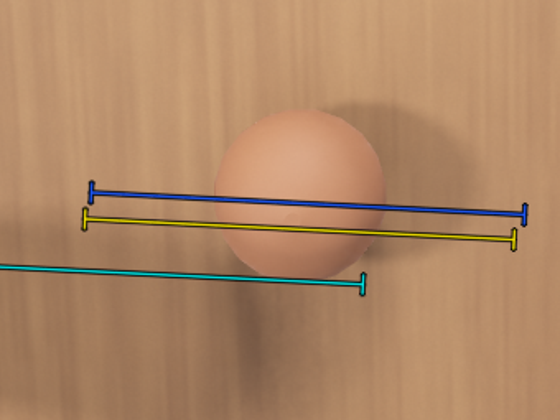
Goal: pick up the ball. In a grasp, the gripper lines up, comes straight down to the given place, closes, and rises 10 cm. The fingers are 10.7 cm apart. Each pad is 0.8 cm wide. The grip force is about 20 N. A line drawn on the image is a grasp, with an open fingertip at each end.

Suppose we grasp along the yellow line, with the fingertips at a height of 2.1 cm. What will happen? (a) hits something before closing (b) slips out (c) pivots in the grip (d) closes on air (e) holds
e
